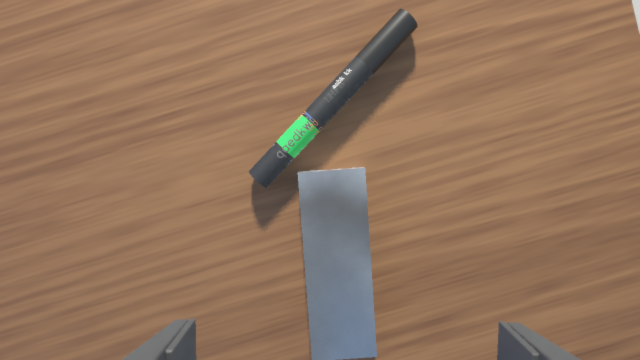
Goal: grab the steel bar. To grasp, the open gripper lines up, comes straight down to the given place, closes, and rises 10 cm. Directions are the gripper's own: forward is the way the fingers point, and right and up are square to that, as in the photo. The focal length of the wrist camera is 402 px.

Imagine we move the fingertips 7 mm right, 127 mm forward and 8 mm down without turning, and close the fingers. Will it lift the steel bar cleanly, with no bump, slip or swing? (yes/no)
yes
